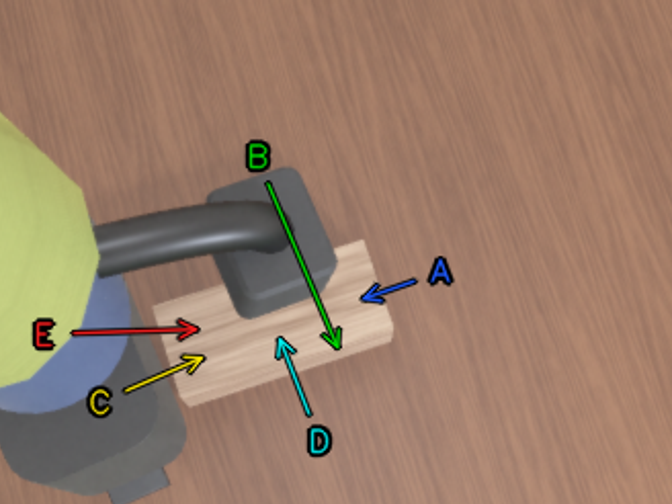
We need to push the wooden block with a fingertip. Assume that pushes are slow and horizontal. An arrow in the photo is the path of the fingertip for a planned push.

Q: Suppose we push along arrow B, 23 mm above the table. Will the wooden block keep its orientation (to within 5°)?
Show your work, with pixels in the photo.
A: The push goes from [268, 183] to [337, 347].
In the photo, it goes mostly down.
The center of mass is at [274, 324]. Projected to the push's height, it's at [273, 320].
The push's line passes right of the center of mass.
Pushing down, right of the center of mass, turns it clockwise.
Answer: No
